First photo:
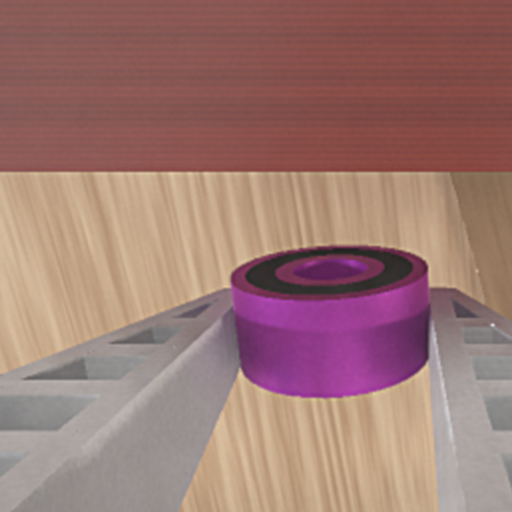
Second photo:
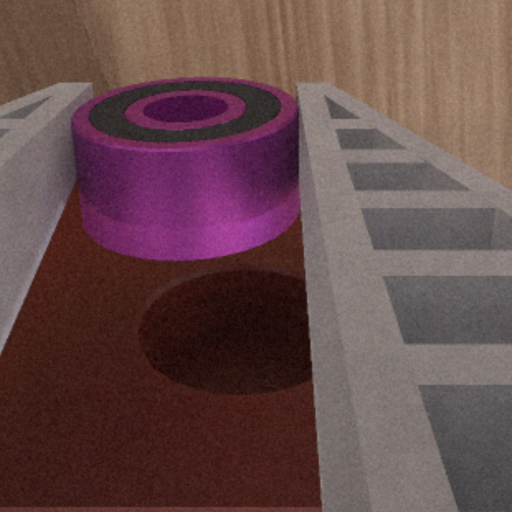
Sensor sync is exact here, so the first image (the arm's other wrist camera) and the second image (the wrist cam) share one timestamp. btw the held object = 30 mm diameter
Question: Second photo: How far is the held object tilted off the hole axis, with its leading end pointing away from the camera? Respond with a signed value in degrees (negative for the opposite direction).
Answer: -1
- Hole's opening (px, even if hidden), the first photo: [277, 143]
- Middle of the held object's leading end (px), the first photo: [330, 269]
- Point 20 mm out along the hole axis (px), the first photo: [285, 278]
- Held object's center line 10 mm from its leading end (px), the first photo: [334, 330]
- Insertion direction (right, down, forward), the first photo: [0.00, -0.94, -0.33]
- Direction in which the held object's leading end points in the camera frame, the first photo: [-0.03, -0.94, -0.35]
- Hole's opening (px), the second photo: [243, 320]
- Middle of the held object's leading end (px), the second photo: [192, 206]
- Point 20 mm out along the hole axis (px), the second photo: [242, 198]
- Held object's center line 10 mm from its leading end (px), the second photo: [187, 139]
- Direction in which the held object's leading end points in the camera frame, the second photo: [0.03, 0.94, 0.34]
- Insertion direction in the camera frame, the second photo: [0.00, 0.93, 0.36]
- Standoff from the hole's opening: 18.5 mm
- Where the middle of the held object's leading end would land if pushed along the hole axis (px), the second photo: [196, 319]
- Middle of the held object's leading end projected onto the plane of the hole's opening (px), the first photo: [325, 143]
